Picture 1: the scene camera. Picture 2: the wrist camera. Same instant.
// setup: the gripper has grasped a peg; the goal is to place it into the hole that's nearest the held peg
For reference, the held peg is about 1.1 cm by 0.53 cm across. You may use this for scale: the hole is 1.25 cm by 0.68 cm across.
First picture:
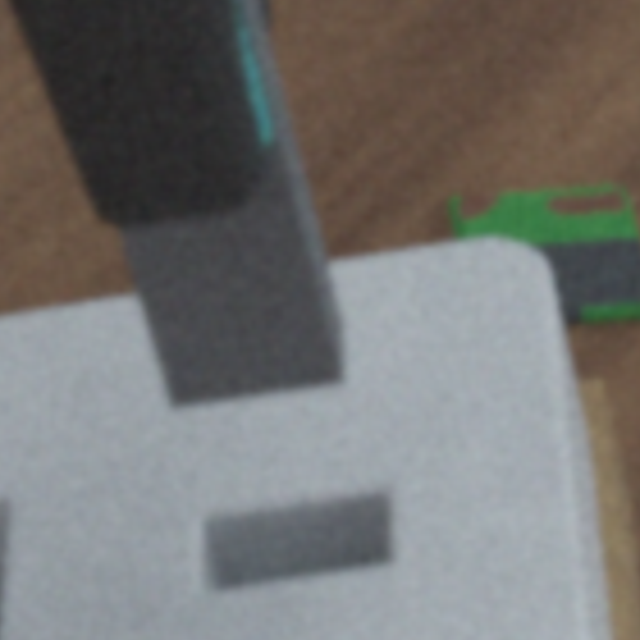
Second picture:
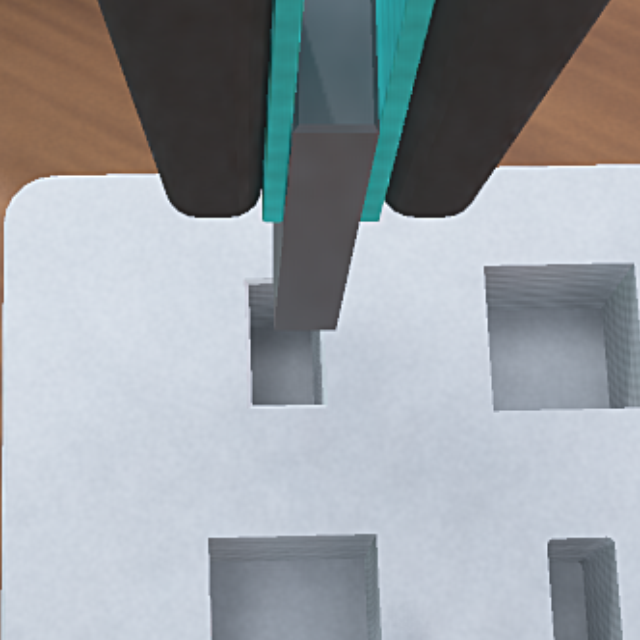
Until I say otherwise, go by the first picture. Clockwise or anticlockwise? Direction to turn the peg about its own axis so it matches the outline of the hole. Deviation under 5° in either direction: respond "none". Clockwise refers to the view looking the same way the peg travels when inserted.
none
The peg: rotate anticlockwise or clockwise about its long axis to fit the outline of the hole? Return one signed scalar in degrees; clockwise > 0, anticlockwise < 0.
-1.1
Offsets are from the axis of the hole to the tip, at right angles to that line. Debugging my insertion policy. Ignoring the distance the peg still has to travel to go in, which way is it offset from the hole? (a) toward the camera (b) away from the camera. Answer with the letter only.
a
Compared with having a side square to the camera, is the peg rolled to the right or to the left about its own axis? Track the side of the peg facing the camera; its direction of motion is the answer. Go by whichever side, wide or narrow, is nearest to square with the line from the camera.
Left
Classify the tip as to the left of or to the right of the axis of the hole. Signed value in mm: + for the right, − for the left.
1
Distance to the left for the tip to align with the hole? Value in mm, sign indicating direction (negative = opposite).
1
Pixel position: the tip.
x=259, y=372
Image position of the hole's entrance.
x=294, y=536
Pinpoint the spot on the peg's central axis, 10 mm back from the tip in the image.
x=224, y=247
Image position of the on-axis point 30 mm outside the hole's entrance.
x=191, y=172
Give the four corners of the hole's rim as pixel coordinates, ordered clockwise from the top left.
x=200, y=514, x=388, y=485, x=391, y=559, x=198, y=589
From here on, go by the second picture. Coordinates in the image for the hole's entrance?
x=285, y=342
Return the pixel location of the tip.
x=303, y=272
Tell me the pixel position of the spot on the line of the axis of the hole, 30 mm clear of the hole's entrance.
x=302, y=201
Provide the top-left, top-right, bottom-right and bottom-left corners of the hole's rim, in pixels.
x=248, y=282, x=318, y=280, x=323, y=403, x=252, y=404
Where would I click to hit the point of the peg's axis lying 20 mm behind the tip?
x=319, y=159
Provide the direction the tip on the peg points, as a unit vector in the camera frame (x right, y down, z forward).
[-0.01, 0.19, 0.98]
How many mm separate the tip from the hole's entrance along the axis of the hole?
15 mm
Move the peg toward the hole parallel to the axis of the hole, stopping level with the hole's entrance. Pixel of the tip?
x=295, y=333
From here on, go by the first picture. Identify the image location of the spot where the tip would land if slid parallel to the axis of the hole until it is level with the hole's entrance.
x=308, y=545
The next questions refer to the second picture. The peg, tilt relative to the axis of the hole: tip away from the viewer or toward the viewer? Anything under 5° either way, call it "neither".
neither
